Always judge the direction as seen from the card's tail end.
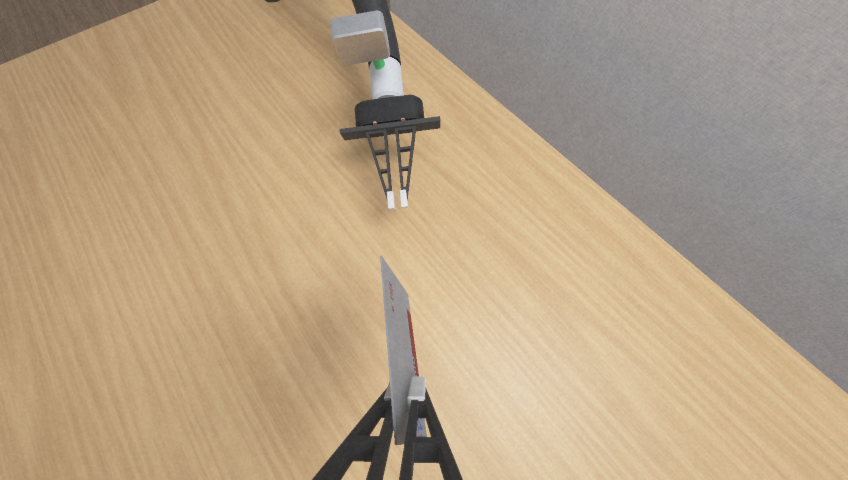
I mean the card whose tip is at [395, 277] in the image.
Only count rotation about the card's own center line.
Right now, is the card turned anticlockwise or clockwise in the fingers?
Anticlockwise

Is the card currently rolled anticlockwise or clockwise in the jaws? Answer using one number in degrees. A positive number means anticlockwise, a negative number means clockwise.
11
